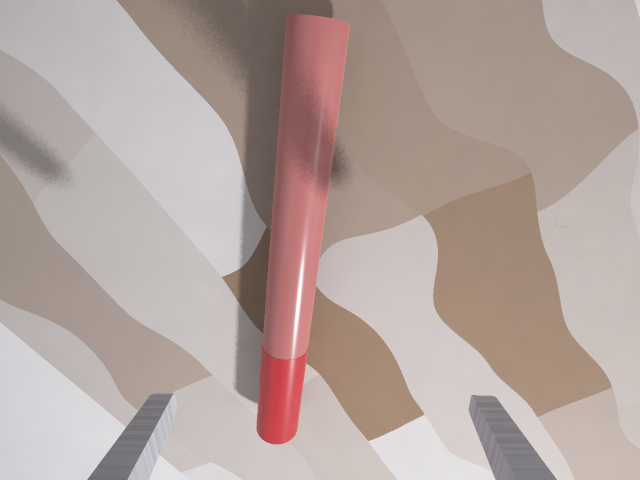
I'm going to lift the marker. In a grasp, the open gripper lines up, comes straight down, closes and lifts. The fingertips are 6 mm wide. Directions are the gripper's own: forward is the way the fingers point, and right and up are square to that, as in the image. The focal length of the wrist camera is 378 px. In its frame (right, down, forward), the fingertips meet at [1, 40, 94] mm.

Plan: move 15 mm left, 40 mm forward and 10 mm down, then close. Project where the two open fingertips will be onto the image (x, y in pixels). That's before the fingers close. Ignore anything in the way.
[178, 334] and [382, 335]

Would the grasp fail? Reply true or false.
false
